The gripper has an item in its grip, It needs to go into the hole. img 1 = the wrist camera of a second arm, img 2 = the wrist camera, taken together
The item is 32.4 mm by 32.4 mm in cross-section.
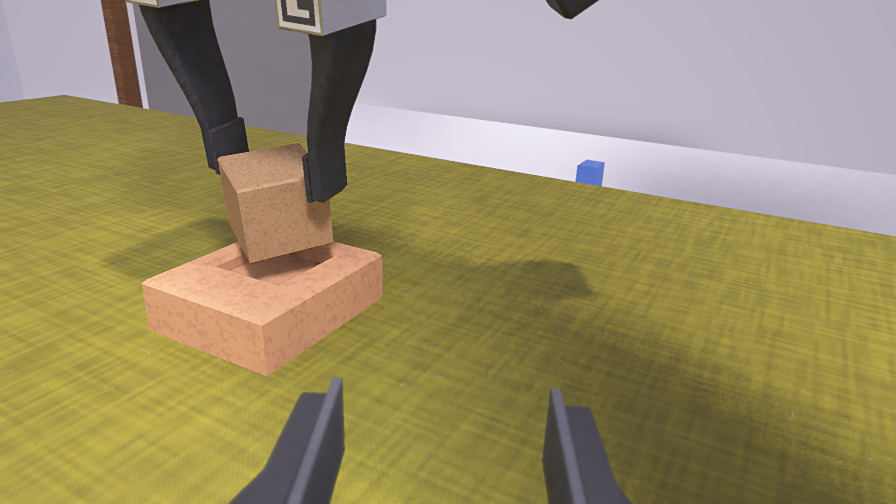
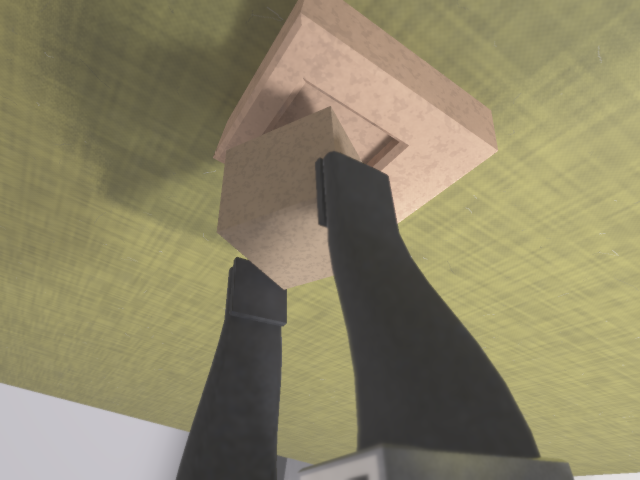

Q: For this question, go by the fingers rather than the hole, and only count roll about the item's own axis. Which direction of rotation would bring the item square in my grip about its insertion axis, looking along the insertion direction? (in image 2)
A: Counterclockwise
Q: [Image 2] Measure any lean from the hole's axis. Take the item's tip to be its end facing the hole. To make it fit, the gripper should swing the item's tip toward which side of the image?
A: Right
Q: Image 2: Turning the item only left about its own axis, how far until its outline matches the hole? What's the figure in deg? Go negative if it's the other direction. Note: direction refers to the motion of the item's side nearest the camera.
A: 32
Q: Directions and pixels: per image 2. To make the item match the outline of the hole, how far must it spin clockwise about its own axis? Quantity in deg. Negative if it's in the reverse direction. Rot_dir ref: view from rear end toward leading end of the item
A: -32
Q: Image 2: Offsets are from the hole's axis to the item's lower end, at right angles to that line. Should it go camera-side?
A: No.
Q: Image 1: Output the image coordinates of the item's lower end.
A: x=280, y=234
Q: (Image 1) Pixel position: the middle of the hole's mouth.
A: x=275, y=257
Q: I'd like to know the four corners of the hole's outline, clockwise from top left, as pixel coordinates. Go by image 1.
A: x=213, y=262, x=274, y=236, x=335, y=252, x=278, y=282
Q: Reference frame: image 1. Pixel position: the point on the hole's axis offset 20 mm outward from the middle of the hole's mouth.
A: x=271, y=209
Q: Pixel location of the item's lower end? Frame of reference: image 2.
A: x=303, y=165
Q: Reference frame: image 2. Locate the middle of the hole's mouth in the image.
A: x=323, y=152
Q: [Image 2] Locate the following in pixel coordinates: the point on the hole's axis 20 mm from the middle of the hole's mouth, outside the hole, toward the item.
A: x=314, y=200
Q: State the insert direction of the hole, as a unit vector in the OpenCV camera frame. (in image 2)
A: [0.13, -0.80, 0.59]
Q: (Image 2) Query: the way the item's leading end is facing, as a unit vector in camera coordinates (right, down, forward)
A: [-0.04, -0.81, 0.58]
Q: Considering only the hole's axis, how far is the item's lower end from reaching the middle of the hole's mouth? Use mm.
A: 7.9 mm
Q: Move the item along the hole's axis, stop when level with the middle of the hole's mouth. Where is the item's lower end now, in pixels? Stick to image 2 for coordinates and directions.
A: x=307, y=147
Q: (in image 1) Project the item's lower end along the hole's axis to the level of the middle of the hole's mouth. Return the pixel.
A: x=282, y=252
